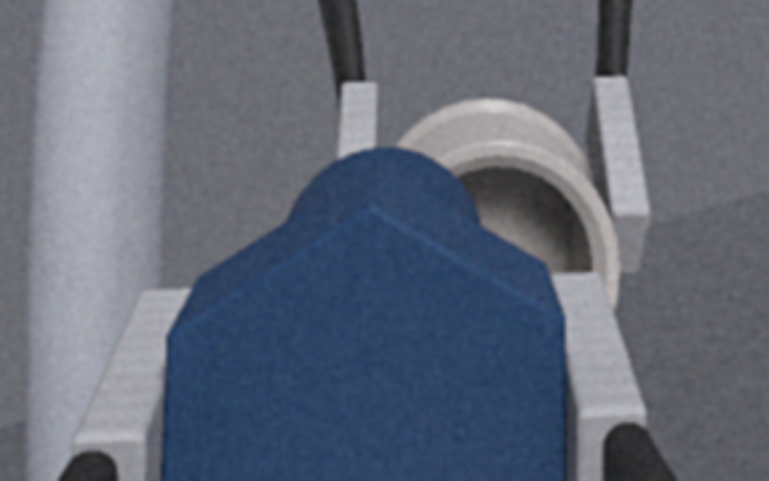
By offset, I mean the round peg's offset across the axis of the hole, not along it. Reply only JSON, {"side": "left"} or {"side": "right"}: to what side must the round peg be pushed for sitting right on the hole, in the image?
{"side": "right"}

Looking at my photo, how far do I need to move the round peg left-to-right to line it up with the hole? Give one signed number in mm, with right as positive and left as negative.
+16.6 mm

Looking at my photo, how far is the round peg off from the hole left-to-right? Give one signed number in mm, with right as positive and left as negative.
-16.6 mm

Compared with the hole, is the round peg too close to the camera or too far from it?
Too close

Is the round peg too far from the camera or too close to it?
Too close to the camera, by 7.3 mm.

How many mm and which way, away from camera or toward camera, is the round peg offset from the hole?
7.3 mm toward the camera.
